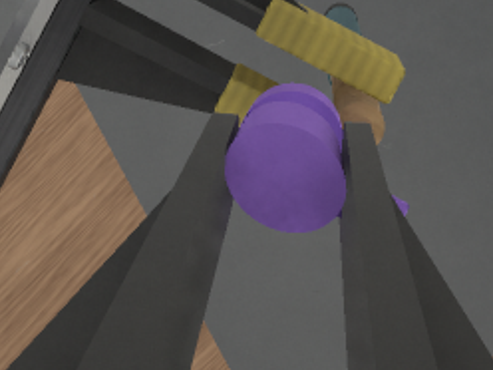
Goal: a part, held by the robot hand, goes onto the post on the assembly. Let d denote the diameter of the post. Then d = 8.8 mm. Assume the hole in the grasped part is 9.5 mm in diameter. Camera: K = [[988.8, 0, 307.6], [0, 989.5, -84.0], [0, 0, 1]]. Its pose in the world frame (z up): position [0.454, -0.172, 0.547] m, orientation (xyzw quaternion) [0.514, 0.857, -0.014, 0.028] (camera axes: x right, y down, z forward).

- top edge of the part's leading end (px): [292, 82]
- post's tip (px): [360, 130]

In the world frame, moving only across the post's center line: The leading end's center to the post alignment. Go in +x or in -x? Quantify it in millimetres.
5.5 mm -x
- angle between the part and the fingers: 7 deg
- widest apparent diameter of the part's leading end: 100 px
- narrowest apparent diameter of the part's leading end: 97 px
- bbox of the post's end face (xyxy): [346, 116, 373, 143]

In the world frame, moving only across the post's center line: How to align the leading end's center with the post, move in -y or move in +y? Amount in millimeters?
10.3 mm +y
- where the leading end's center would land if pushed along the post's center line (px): [293, 129]

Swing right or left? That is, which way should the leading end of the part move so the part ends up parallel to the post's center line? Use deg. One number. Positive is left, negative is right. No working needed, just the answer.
0
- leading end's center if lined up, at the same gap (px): [360, 132]
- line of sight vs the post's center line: 14 deg
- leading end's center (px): [292, 132]

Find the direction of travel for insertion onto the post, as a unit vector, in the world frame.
[0.01, -0.06, -1.00]

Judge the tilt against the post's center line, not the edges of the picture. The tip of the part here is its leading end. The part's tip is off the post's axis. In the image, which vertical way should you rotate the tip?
Up

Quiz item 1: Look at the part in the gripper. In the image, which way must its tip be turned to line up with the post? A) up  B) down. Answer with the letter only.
A

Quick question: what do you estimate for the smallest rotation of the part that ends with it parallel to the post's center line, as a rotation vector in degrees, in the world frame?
[-3, 6, 0]
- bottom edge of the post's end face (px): [360, 143]
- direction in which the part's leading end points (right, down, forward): [0.01, 0.08, 1.00]

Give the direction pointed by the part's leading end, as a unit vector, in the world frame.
[0.11, -0.01, -0.99]

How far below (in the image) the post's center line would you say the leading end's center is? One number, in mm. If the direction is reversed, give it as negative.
-0.1
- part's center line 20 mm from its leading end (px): [289, 149]
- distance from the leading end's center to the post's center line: 11.7 mm
